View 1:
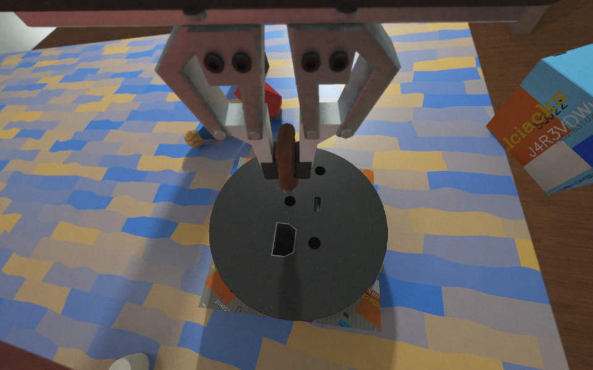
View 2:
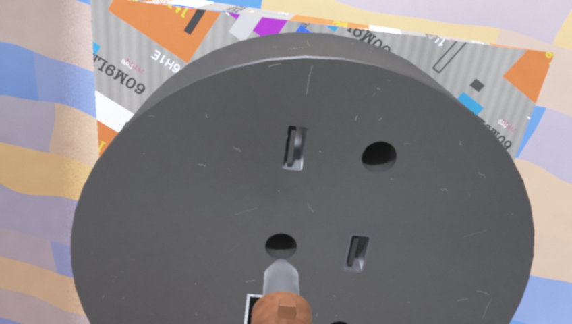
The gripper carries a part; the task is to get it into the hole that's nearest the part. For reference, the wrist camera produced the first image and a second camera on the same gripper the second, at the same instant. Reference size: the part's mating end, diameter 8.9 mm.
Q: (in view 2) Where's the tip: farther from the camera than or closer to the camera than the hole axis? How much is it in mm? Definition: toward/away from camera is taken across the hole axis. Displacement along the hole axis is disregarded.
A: closer, 2.5 mm
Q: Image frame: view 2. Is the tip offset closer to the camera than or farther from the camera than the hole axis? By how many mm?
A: closer, 2.5 mm
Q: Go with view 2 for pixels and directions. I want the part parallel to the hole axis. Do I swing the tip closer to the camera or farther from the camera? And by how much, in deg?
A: 0 degrees
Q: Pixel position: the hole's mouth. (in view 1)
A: (289, 201)
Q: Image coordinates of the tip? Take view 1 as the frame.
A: (289, 192)
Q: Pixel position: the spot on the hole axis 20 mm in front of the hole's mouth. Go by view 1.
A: (289, 190)
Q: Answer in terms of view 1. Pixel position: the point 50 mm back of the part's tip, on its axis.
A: (286, 155)
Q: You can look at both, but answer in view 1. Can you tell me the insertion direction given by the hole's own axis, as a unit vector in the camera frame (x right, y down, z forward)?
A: [0.00, 0.45, 0.89]
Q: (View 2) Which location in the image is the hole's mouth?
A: (281, 246)
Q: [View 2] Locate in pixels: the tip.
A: (281, 265)
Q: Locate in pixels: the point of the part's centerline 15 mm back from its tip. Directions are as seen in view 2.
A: (281, 306)
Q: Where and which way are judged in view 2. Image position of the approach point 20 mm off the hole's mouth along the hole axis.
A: (281, 294)
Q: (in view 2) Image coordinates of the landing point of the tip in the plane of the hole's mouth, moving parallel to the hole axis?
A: (280, 239)
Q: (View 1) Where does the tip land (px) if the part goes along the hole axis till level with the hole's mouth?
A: (289, 198)
